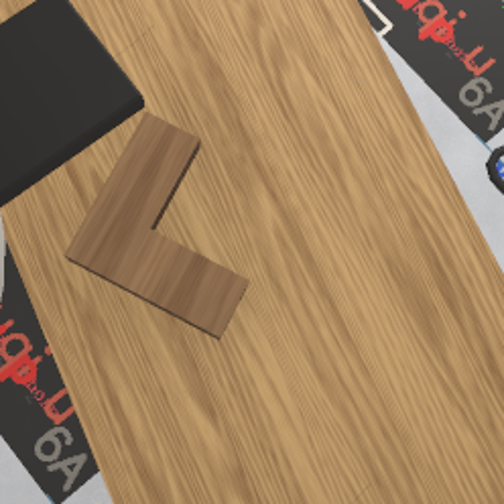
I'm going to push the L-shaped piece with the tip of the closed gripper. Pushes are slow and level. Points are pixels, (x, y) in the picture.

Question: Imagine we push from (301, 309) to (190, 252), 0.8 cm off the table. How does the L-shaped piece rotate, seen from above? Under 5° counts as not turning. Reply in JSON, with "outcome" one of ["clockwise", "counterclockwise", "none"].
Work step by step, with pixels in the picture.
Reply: In the picture, it goes mostly left.
The center of mass is at (154, 232).
The push's line passes through the center of mass.
Pushing left, through the center of mass, slides it with almost no turn.
Answer: {"outcome": "none"}
